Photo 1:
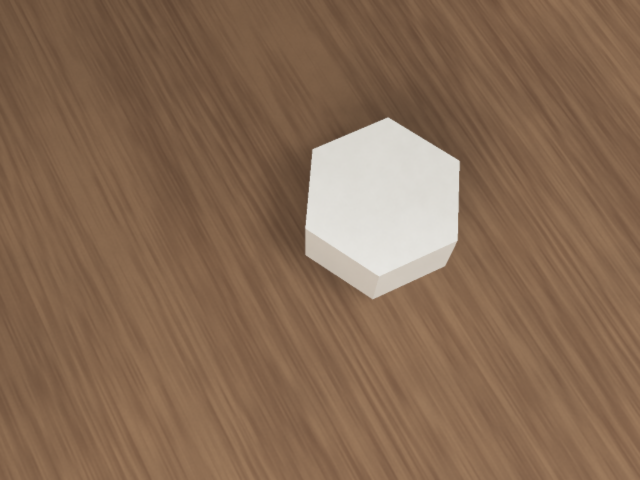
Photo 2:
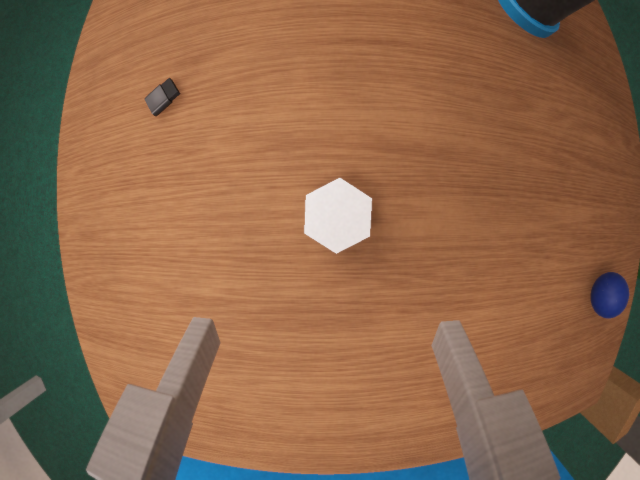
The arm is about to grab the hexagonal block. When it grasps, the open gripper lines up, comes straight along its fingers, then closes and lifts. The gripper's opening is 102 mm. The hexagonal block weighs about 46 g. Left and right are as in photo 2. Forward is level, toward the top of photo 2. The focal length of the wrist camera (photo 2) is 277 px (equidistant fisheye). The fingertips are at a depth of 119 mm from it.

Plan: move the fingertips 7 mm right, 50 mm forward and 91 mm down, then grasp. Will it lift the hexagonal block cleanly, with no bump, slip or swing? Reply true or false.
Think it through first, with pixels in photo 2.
Open fingertips: (267, 215) and (403, 216)
Their height above the table: 22 mm
Way in: clear.
The fingers overlap it by 7 mm from their tips.
Width at the pads: 47 mm
Once gripped, the pads press on it head-on.
Weight: about 46 g
Center of mass: (337, 215)
The pads can hold that.
Answer: true
